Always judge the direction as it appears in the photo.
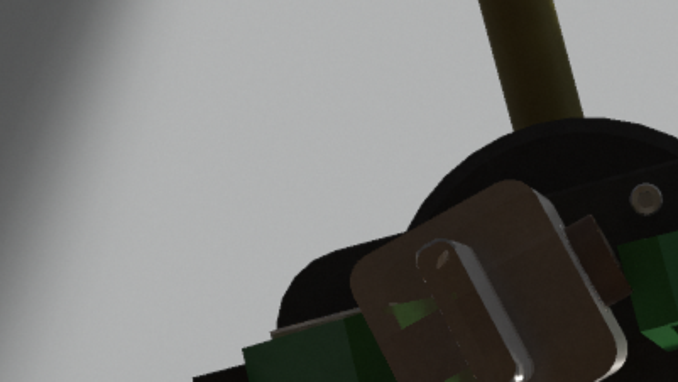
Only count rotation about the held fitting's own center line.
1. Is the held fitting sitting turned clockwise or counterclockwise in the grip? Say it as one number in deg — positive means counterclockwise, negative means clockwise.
14
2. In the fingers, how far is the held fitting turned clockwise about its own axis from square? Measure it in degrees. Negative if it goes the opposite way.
-14
